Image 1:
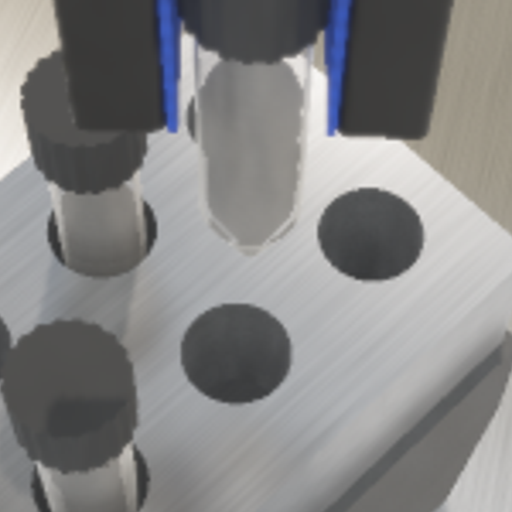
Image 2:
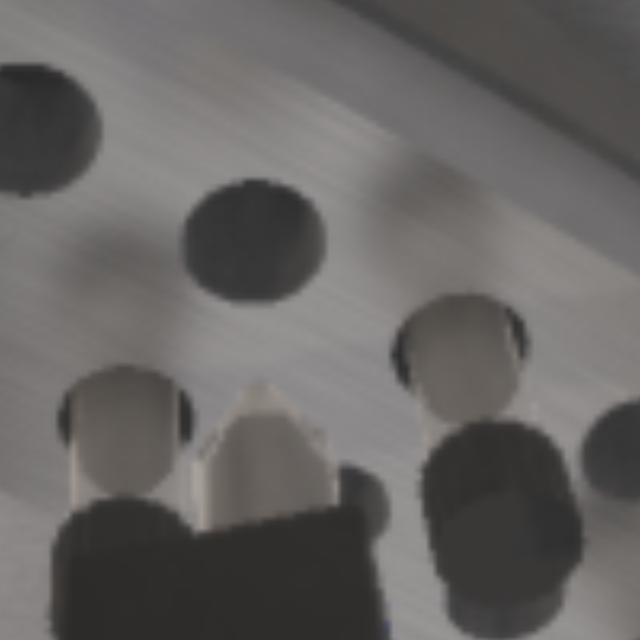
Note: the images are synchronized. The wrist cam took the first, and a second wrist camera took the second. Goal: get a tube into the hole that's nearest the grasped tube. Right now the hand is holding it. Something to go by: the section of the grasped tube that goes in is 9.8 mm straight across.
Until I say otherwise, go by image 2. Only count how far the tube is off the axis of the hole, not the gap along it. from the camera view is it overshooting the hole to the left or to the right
to the left

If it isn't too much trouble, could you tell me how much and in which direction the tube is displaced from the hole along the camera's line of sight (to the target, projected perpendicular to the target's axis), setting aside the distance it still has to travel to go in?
1.3 mm toward the camera

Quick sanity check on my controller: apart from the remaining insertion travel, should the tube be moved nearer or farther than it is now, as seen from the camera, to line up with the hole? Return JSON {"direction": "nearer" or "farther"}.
{"direction": "farther"}

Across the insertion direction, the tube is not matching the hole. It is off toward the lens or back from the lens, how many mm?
Toward the lens, 1.3 mm.
